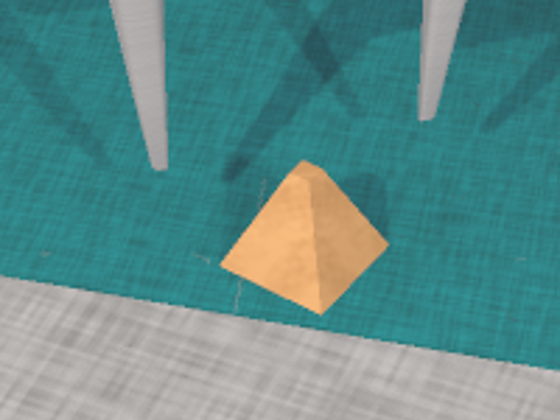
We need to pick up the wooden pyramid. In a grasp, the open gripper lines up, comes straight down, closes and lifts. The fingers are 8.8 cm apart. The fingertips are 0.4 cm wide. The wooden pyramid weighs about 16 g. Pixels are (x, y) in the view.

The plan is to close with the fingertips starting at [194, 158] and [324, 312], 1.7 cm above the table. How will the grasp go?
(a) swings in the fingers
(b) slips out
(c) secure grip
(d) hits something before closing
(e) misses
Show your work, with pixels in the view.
Way in: clear.
The fingers overlap it by 0.3 cm from their tips.
They meet a corner or a slope.
That's too steep for friction to hold.
Answer: b
